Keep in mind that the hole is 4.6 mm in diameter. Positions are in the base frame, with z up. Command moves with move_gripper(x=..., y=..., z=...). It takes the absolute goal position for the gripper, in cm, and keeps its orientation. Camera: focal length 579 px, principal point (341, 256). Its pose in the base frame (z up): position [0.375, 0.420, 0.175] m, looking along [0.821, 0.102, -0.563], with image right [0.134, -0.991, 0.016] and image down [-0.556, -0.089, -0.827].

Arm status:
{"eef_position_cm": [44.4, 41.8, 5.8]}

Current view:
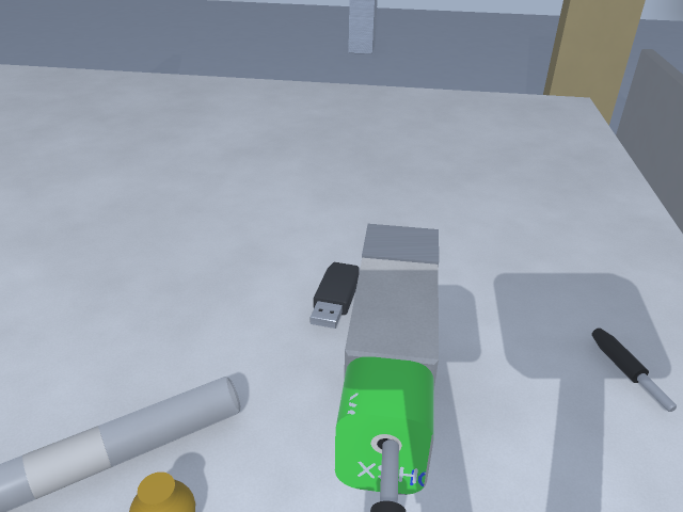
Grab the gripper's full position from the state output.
[44.4, 41.8, 5.8]

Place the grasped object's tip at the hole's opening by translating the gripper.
move_gripper(x=44.4, y=41.9, z=5.7)
